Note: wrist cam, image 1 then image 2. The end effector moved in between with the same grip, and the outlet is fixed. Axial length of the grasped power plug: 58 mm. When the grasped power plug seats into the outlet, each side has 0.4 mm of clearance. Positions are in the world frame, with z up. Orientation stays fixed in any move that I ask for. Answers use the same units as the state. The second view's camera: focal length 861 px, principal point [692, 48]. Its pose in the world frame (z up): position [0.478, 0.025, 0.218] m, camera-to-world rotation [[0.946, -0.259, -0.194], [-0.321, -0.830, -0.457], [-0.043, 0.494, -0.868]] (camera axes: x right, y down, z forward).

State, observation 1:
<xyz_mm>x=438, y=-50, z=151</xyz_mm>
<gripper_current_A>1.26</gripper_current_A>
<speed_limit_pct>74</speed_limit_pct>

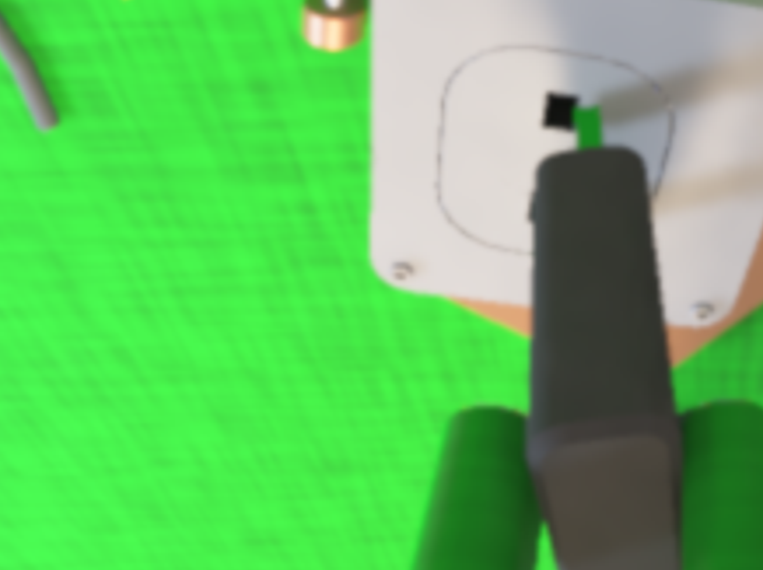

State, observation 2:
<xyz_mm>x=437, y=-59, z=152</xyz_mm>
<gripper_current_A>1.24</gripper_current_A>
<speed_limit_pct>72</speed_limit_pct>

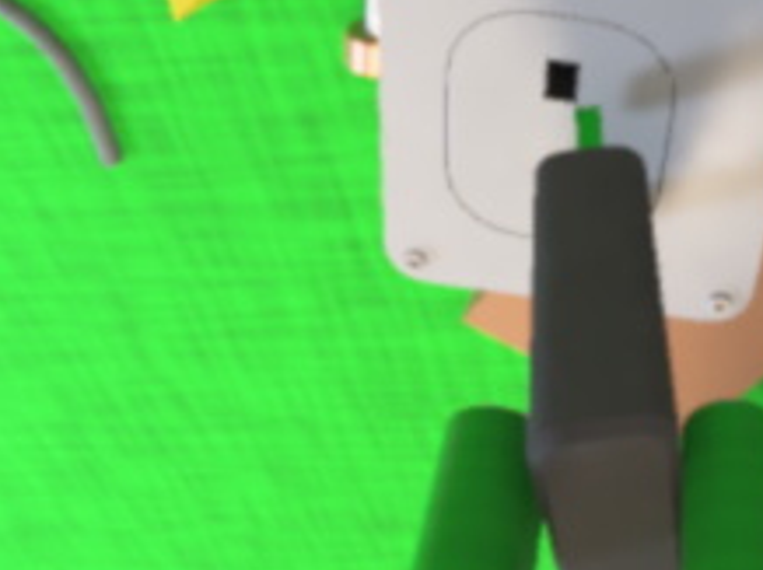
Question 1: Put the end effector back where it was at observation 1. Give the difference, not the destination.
x=1, y=9, z=-1

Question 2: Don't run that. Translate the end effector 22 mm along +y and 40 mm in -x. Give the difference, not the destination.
x=-40, y=22, z=0
